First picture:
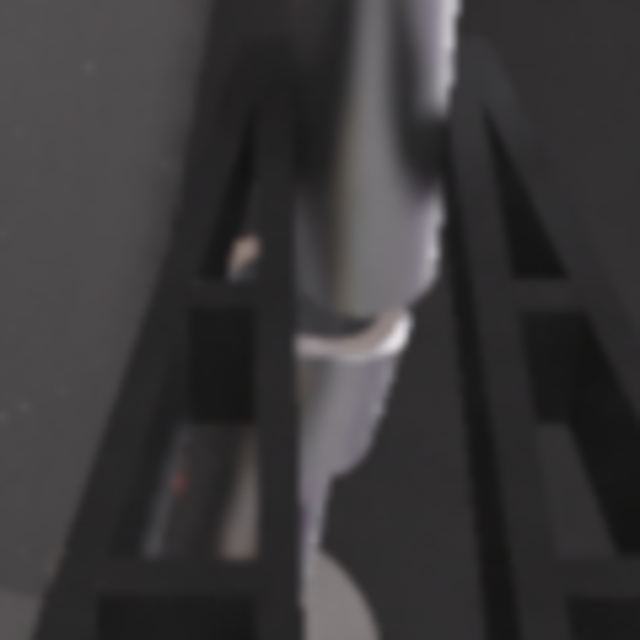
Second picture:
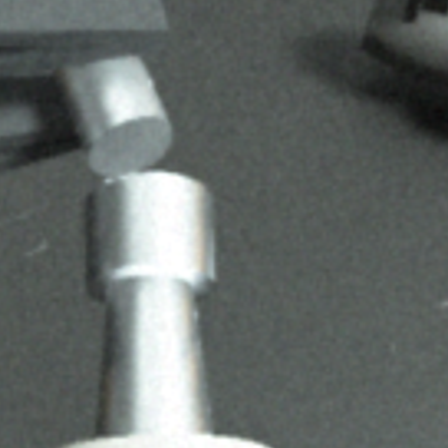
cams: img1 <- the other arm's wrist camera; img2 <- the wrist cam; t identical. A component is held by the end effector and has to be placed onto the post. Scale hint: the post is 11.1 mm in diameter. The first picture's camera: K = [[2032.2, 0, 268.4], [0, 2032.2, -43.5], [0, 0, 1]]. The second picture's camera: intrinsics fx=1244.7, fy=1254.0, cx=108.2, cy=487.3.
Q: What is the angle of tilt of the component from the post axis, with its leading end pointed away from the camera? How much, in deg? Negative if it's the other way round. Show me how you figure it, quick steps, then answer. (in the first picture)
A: Leading end at [307, 294]
20 mm back along its center line: [249, 491]
If it were straight, that would be at [304, 444]
The difference has a component of 58.0 px towards the camera
At about 10.01 px/mm, that's 58.0 / 10.01 = 5.8 mm
Its tail end leans asin(5.8 / 20) = 17° that way, so its leading end points away from the camera
Answer: 17
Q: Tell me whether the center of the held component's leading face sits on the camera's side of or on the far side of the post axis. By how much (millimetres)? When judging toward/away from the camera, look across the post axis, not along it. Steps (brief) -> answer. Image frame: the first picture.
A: The first picture: leading end at [307, 294], post at [361, 259]
The second picture: leading end at [148, 199], post at [130, 147]
Let g be the gap along the axis, d the offset away from the first picture's camera, and s the offset to the right in the first picture
s ≈ -4.2 mm
In the first picture it looks 2.9 mm out along the axis: 0.65 g - 0.76 d - 0.02 s = 2.9
In the second picture it looks 6.8 mm out along the axis: 0.82 g + 0.17 d - 0.55 s = 6.8
Solving: g = 5.3 mm, d = 0.8 mm
Answer: far side, 0.8 mm
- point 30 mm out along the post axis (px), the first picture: [352, 485]
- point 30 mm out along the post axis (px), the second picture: [215, 347]
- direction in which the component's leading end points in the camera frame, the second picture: [-0.02, -0.98, 0.18]
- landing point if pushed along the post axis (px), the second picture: [134, 167]
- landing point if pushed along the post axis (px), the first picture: [307, 250]
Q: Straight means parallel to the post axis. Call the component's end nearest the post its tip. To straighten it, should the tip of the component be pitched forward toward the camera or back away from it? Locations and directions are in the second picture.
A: The tip should be pitched back away from the camera.
